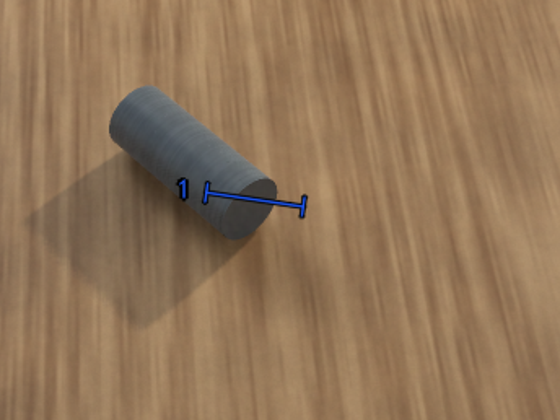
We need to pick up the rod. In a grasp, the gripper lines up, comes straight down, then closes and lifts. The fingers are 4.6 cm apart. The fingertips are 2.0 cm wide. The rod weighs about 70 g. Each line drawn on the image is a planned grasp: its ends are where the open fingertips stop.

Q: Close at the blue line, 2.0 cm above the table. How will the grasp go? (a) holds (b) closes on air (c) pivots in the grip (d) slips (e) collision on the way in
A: e
